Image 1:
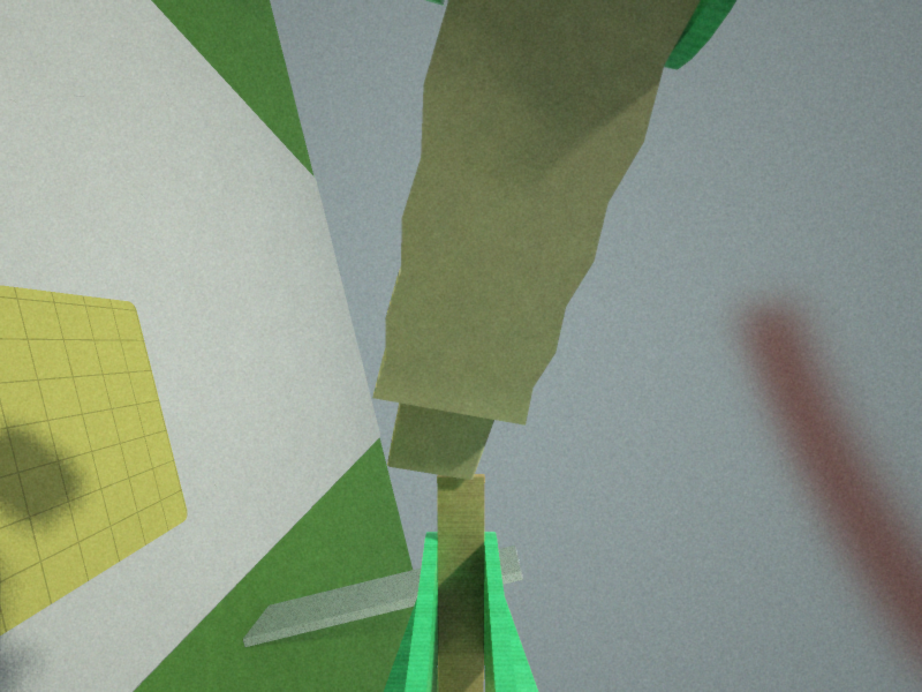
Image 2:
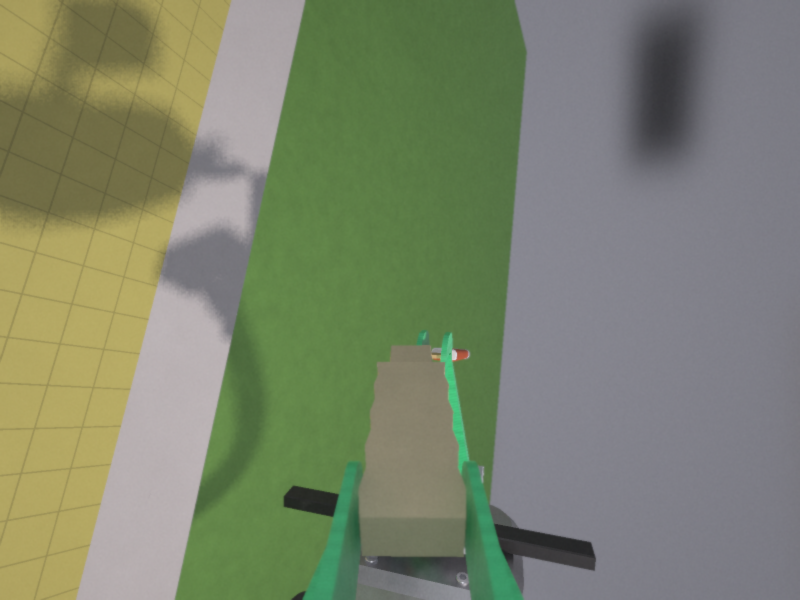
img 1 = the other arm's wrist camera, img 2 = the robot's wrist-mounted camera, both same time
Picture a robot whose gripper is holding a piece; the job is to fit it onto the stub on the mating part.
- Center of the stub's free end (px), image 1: [461, 475]
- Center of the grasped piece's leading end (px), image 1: [431, 457]
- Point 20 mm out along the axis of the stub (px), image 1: [461, 348]
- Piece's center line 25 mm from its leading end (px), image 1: [468, 324]
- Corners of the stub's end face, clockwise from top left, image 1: [437, 474], [484, 474], [484, 477], [437, 477]
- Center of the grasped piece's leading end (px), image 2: [411, 354]
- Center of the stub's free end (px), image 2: [425, 355]
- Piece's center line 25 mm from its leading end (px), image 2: [411, 397]
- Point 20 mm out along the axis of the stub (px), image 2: [414, 356]
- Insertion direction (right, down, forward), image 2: [0.23, 0.12, 0.97]
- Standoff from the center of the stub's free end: 2.9 mm
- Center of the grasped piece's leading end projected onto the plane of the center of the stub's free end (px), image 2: [412, 354]
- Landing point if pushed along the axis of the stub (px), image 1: [431, 475]

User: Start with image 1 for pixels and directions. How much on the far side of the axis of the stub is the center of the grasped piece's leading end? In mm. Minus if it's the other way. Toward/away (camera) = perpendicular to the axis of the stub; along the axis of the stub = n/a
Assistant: 0.3

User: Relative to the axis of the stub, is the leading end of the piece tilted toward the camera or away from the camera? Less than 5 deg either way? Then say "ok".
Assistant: Away

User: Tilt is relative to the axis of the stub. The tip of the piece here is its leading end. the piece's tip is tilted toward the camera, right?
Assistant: no

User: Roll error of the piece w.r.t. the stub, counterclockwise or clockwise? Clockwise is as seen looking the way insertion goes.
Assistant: Counterclockwise

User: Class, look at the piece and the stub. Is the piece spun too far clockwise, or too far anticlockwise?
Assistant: anticlockwise

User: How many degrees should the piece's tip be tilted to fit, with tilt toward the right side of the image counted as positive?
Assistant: 12°

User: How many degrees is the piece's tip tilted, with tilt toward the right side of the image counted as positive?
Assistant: -12°

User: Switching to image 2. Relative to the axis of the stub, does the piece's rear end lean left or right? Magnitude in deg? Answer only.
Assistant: Right, 10 deg

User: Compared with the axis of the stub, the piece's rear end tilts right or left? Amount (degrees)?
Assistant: Right, 10 deg

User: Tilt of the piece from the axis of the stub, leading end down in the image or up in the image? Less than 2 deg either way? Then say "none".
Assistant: Up
